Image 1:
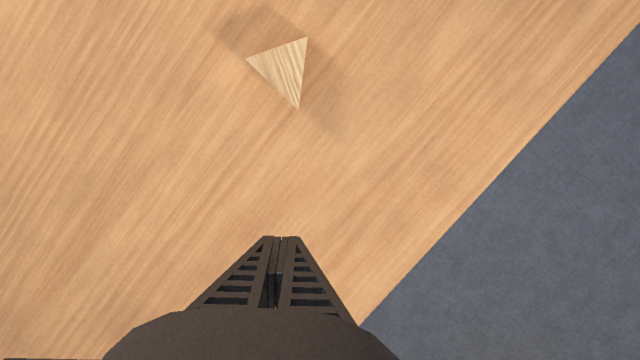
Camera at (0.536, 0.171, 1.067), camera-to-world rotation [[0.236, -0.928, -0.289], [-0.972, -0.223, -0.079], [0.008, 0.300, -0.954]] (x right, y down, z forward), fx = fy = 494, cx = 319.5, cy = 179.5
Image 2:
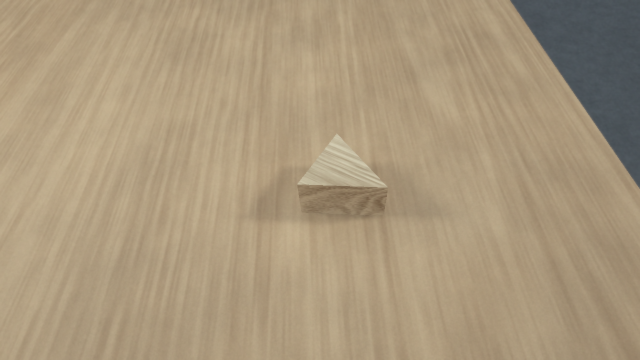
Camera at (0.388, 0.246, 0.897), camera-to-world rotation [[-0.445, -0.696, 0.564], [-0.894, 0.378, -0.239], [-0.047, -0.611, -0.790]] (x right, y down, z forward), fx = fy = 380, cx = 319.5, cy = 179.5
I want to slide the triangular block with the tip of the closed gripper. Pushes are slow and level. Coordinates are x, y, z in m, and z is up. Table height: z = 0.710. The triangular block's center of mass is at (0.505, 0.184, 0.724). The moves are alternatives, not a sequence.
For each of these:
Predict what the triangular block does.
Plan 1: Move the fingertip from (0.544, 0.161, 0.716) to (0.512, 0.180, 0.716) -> It slides, and turns counterclockwise by about 30° (seen from above).
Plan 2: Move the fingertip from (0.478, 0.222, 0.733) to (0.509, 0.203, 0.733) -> It slides, and turns clockwise by about 30° (seen from above).
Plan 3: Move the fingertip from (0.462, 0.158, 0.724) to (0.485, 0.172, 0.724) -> It slides along with almost no turn.
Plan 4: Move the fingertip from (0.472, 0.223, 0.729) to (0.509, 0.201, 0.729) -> It slides, and turns clockwise by about 35° (seen from above).
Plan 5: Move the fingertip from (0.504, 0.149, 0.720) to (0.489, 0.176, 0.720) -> It slides, and turns clockwise by about 35° (seen from above).
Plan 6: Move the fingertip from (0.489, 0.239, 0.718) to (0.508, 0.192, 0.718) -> It slides, and turns clockwise by about 35° (seen from above).
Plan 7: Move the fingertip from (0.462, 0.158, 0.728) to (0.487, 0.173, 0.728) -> It slides along with almost no turn.
